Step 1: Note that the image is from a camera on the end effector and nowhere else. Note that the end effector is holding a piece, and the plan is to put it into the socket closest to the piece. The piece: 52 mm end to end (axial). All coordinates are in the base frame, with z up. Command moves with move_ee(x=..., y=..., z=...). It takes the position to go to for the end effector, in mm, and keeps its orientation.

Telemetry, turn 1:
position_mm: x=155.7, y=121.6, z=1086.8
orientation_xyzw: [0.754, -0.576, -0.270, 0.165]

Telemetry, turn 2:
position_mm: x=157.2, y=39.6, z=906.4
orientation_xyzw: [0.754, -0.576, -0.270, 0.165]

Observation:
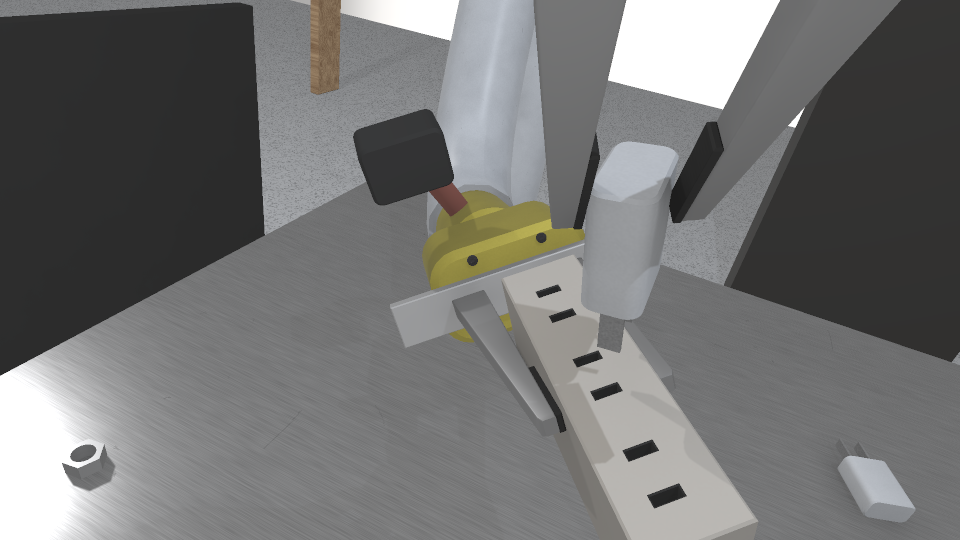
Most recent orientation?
[0.754, -0.576, -0.270, 0.165]

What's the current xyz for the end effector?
x=157.2, y=39.6, z=906.4

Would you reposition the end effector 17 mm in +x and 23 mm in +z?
move_ee(x=174.2, y=39.6, z=929.4)

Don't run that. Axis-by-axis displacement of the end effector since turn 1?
x=1.5, y=-82.0, z=-180.4
